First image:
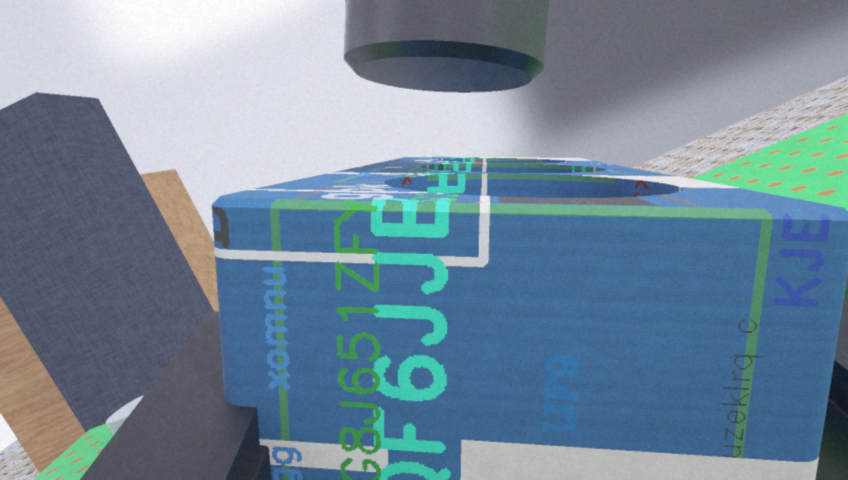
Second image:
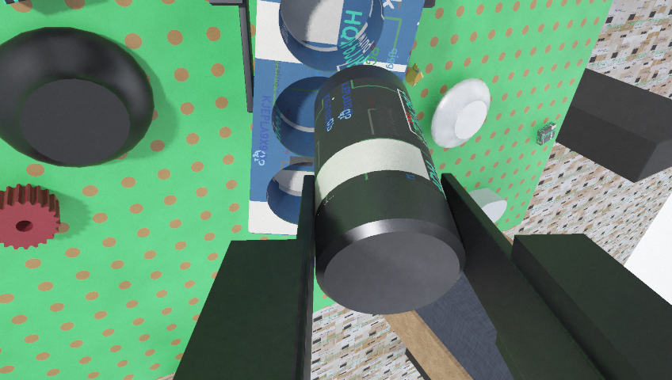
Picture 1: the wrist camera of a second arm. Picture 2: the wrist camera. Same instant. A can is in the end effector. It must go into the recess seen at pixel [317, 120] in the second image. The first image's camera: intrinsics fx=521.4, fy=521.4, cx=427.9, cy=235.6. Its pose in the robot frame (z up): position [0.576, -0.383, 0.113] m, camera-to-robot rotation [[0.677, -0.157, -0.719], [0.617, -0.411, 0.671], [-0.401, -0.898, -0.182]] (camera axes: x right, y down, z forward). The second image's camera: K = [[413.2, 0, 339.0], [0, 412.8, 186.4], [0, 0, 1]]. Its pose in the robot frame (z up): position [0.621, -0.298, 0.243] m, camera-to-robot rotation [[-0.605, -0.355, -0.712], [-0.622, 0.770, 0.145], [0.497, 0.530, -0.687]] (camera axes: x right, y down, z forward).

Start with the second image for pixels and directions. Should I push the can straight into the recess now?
No. Swing the can's tail end 4° to the right and 3° toward the viewer, pivoting on its leading end. Move the can 18.8 mm to the left and 10.7 mm away from the viewer. Then guide it straight in.
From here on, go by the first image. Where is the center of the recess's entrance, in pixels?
[510, 167]
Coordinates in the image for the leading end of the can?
[442, 77]
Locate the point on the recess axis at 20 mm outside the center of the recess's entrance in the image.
[514, 73]
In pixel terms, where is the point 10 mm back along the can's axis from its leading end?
[445, 22]
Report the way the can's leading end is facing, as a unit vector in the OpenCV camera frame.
[-0.05, 0.99, 0.11]
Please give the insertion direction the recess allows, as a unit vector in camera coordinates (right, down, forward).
[-0.01, 0.98, 0.18]
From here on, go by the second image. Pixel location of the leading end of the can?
[361, 107]
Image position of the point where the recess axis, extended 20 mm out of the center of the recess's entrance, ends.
[320, 143]
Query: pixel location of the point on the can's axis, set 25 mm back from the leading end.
[368, 144]
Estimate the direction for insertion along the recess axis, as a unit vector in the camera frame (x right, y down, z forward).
[-0.10, -0.60, 0.79]
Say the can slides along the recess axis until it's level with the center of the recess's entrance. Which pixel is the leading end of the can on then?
[355, 88]
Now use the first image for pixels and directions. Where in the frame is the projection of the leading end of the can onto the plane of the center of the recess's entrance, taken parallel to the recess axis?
[441, 170]
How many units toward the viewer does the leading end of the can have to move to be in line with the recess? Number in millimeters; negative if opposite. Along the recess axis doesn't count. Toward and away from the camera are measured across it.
-16.3
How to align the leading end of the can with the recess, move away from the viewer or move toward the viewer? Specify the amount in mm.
16.3 mm away
